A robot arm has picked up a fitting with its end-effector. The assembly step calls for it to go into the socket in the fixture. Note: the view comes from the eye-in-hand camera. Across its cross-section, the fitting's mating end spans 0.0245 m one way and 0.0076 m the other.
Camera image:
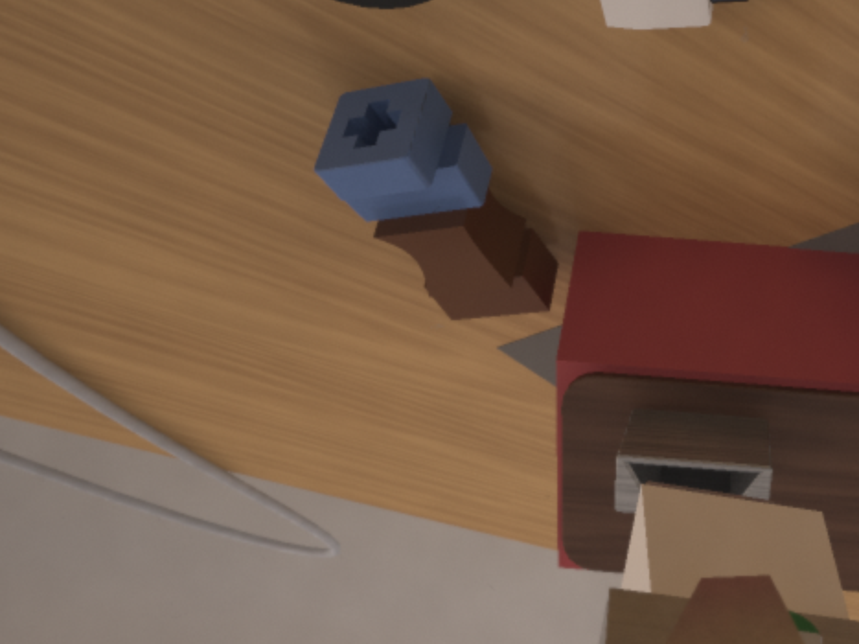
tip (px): [706, 507]
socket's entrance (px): [692, 489]
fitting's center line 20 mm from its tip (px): [714, 563]
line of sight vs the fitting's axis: 28°
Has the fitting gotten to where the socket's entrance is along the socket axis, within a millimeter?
no
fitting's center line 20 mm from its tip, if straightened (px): [701, 564]
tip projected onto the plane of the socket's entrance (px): [710, 459]
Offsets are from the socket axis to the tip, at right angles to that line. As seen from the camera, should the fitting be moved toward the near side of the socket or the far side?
far
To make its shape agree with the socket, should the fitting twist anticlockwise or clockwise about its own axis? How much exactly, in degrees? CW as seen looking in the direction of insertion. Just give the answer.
anticlockwise, 8°
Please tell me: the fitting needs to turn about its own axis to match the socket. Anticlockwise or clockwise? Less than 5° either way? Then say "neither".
anticlockwise
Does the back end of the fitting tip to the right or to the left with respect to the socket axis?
right
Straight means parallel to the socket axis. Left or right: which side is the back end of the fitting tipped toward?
Right
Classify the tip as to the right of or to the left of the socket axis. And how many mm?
right, 3.1 mm
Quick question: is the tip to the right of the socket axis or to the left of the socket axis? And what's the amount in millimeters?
right, 3.1 mm
